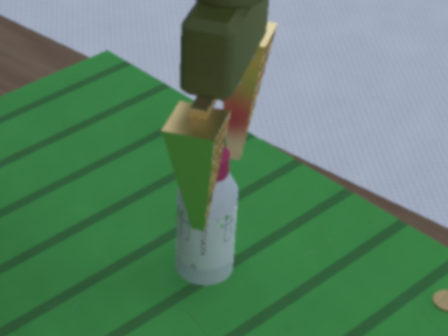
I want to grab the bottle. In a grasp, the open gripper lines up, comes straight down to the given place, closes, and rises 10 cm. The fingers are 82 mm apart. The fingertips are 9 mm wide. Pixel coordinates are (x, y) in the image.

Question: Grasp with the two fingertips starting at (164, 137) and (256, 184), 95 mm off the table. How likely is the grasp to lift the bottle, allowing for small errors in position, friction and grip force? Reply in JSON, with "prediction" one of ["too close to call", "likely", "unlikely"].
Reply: {"prediction": "likely"}
